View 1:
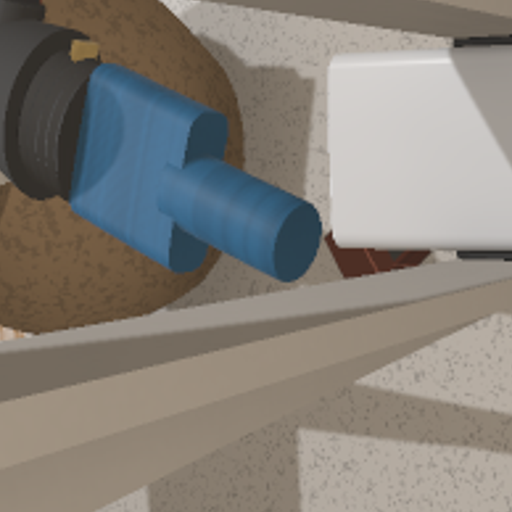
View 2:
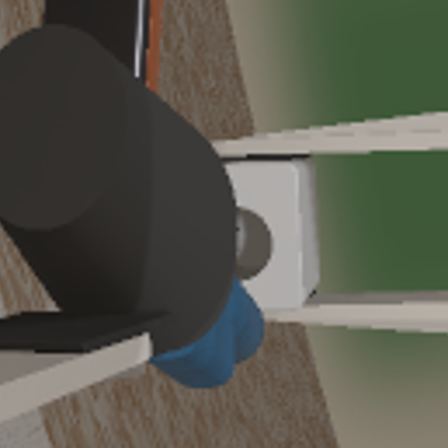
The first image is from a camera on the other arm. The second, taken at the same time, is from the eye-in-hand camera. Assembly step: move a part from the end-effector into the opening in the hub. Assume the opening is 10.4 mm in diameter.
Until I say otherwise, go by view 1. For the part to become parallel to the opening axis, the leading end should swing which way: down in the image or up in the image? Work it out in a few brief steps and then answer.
Leading end at [298, 243]
50 mm back along its center line: [62, 119]
If it were straight, that would be at [53, 232]
The difference has a component of 113.3 px up in the image
At about 7.27 px/mm, that's 113.3 / 7.27 = 15.6 mm
Its back end leans asin(15.6 / 50) = 18° that way, so its leading end points down in the image
Answer: Up
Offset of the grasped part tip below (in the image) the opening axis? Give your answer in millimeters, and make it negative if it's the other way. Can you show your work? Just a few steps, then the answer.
Leading end at [298, 243], opening at [371, 156]
Gap along the axis ≈ 12.1 mm
Pushed straight in, it lands at [375, 245]
Its miss has a component of 88.6 px down in the image
Scale that way ≈ 8.79 px/mm
Offset = 88.6 / 8.79 = 10.1 mm
Answer: 10.1
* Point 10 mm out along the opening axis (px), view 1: [306, 157]
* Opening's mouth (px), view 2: [236, 244]
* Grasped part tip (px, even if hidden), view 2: [227, 327]
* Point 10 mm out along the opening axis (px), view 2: [226, 250]
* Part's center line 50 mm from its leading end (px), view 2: [143, 236]
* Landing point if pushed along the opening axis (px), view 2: [239, 316]
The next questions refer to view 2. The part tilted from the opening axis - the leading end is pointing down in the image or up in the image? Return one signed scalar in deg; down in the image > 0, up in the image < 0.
18
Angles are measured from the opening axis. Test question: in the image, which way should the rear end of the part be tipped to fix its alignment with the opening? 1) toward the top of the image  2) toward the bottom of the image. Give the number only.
2
